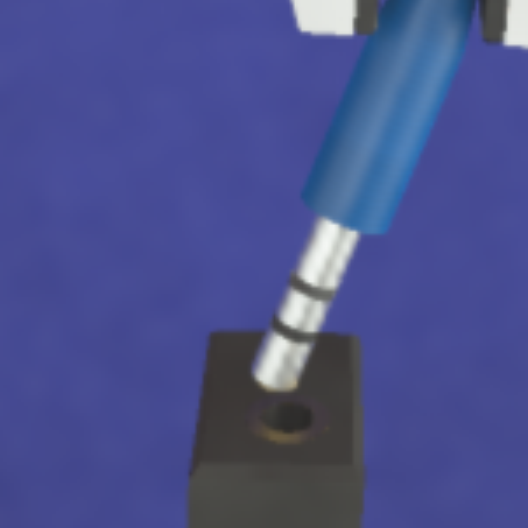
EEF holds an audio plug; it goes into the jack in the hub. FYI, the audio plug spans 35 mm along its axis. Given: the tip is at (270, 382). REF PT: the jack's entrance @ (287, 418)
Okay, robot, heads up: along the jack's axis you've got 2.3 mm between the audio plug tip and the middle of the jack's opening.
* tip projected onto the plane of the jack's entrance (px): (269, 410)
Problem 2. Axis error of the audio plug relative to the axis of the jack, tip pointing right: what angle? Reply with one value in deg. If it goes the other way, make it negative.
-19
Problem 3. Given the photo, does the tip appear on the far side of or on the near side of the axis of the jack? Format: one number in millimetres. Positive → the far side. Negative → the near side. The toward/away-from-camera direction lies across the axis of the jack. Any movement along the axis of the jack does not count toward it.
0.9
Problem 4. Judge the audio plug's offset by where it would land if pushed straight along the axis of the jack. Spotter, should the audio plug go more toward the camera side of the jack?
Yes
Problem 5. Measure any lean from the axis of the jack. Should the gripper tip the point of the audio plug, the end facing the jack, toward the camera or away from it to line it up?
Away from it
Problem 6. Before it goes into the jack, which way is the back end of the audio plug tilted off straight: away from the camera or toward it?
The back end is tilted 6° away from the camera.
